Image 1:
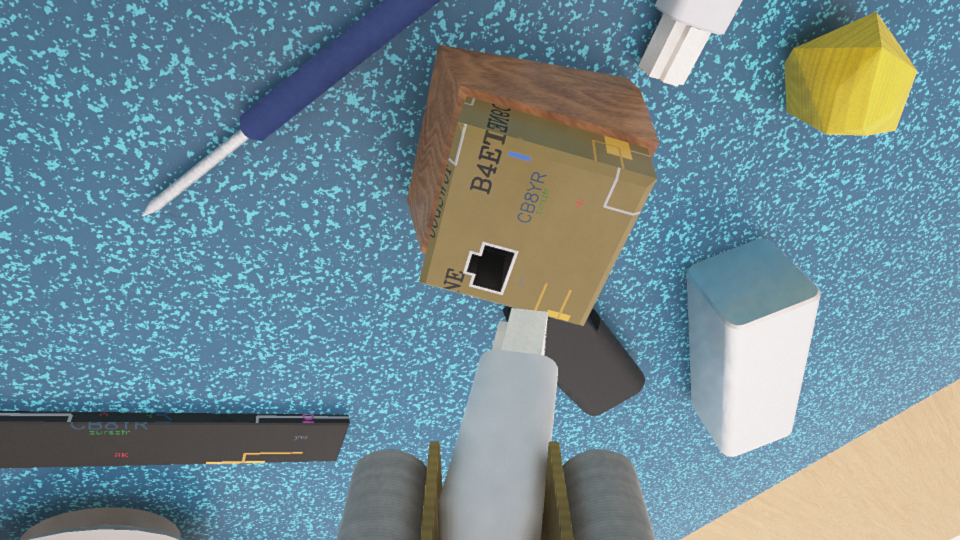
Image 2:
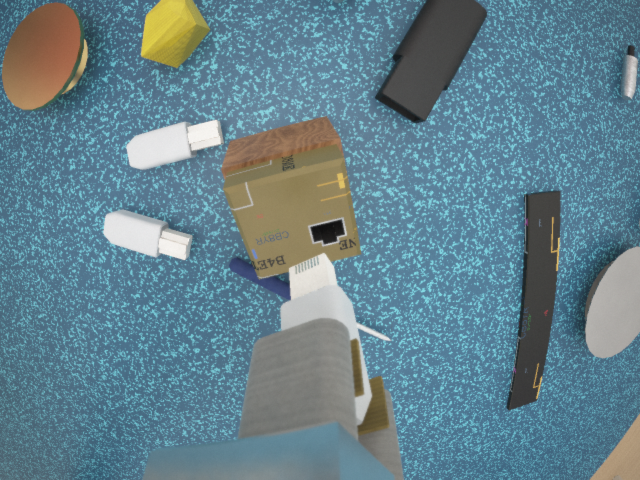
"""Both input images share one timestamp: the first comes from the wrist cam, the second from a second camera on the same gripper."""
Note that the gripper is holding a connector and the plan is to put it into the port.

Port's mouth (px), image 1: [493, 269]
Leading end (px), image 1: [528, 334]
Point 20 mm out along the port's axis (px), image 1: [484, 326]
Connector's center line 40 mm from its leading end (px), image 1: [491, 526]
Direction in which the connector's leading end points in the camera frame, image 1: [0.19, -0.53, 0.83]
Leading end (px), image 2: [311, 266]
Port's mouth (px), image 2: [327, 230]
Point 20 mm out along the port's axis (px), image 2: [336, 263]
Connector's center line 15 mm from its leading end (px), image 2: [316, 306]
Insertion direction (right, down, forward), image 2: [-0.13, -0.55, 0.82]
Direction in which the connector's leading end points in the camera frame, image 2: [-0.11, -0.64, 0.76]
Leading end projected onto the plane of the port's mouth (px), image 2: [303, 219]
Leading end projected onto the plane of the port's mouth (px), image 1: [532, 250]
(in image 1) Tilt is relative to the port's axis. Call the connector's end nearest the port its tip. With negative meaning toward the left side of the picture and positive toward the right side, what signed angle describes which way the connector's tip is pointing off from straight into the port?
+5°
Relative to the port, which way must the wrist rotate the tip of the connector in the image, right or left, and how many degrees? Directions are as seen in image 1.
Left, 5 degrees
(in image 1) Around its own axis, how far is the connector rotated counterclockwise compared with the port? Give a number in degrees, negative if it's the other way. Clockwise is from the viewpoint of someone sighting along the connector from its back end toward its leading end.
15
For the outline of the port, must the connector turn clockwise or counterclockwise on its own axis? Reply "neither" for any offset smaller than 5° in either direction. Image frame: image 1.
Clockwise
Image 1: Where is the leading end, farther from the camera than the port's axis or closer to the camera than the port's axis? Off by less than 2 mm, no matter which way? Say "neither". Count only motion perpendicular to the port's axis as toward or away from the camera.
Closer
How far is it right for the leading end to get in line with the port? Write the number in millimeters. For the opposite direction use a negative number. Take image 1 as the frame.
-9
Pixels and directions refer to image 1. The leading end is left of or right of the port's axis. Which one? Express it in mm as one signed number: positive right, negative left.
9
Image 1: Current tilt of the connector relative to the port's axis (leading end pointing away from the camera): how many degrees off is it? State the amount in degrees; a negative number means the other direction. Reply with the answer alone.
4
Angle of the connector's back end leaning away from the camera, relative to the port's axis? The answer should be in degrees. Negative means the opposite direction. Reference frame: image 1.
-4
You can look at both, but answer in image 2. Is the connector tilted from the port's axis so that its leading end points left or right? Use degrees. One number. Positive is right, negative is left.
2
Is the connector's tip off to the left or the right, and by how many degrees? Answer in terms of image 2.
The right, 2°
